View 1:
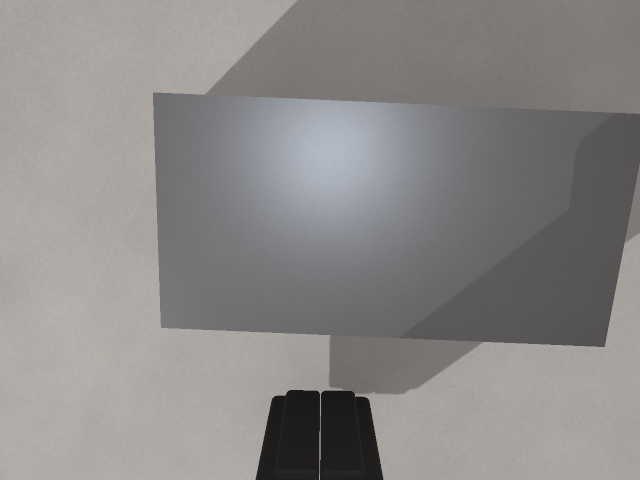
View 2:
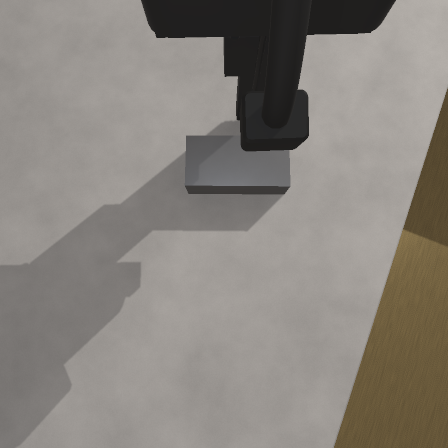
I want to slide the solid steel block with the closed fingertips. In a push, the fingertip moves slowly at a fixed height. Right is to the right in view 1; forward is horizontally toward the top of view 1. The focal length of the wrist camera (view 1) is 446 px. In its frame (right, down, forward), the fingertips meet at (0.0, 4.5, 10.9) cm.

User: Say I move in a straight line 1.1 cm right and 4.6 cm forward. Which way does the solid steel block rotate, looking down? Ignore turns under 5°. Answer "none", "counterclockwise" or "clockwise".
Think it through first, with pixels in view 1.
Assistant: The push goes from (320, 424) to (370, 243).
In view 1, it goes mostly up.
The center of mass is at (382, 216).
The push's line passes through the center of mass.
Pushing up, through the center of mass, slides it with almost no turn.
Answer: none

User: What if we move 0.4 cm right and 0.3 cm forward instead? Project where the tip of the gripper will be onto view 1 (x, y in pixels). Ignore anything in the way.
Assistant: (338, 415)
